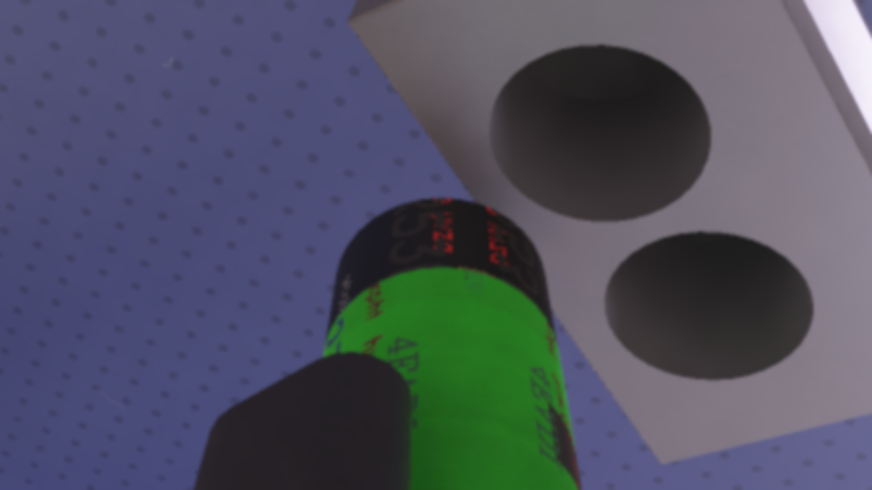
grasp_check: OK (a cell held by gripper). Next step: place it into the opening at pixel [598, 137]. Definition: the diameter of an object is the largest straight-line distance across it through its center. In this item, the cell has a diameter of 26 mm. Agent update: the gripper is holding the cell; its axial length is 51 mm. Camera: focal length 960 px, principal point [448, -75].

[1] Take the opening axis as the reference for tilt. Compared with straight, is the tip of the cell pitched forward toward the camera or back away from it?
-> The tip is pitched back away from the camera.
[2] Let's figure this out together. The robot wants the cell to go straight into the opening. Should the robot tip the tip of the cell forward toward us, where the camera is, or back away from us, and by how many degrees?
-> Forward toward us, 9 degrees.
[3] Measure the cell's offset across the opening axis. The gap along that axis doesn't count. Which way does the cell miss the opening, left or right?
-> left
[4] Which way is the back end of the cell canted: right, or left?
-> It's canted right.
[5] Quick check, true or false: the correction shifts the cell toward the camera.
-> True
